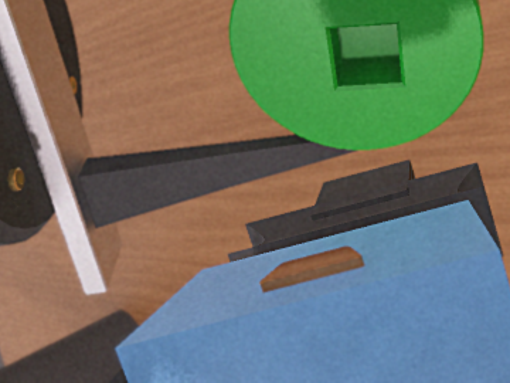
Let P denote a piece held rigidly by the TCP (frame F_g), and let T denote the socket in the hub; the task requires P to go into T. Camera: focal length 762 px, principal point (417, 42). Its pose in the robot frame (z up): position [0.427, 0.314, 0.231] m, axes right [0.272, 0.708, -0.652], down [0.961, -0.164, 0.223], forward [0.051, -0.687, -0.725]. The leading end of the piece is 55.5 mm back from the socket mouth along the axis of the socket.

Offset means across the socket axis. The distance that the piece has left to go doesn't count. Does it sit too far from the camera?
No.
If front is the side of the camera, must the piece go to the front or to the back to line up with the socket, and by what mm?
To the back, 0.9 mm.
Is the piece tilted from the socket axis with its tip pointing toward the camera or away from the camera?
away
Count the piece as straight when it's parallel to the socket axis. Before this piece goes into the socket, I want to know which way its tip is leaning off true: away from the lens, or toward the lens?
Away from the lens
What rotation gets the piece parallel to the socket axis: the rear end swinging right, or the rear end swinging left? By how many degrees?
right, 3°
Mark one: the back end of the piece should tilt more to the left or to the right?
right
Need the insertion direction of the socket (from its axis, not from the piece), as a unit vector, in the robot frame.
[-0.39, -0.53, -0.75]
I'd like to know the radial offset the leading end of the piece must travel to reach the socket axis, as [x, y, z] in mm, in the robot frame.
[-1.5, -4.4, 3.9]
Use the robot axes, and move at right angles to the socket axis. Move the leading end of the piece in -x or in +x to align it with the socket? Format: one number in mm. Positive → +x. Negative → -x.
-1.5
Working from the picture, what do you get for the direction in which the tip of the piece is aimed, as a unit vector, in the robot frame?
[-0.11, -0.64, -0.76]
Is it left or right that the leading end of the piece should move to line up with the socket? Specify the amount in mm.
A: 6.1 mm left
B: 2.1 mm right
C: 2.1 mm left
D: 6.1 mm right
A
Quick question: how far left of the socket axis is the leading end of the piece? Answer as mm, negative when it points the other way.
-6.1
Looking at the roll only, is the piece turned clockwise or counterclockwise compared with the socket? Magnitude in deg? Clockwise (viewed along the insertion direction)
counterclockwise, 12°
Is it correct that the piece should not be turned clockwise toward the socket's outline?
No
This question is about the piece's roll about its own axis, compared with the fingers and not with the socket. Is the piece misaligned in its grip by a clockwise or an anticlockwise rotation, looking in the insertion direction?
Anticlockwise
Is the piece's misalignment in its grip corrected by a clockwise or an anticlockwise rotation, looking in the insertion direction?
Clockwise
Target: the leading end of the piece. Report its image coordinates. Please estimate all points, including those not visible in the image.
(379, 210)
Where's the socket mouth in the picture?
(366, 57)
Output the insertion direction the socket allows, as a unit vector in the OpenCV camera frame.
[0.01, -0.45, 0.89]
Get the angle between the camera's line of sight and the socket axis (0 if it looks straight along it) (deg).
28°
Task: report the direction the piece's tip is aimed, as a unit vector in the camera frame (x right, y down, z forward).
[0.02, -0.18, 0.98]
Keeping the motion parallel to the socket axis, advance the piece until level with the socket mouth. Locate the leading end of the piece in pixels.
(392, 57)
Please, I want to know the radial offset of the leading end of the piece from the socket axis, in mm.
6.1 mm
